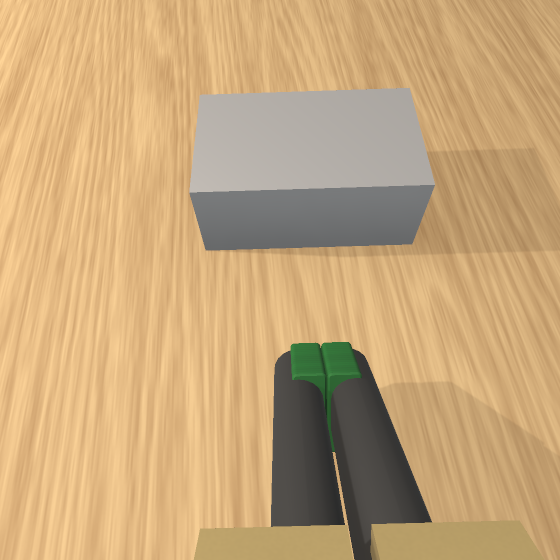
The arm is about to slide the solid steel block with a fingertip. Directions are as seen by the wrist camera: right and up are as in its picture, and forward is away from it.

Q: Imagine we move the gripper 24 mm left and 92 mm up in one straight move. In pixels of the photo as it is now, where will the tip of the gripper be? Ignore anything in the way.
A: (245, 92)

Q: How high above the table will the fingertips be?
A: 61 mm

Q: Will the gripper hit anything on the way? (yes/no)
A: no
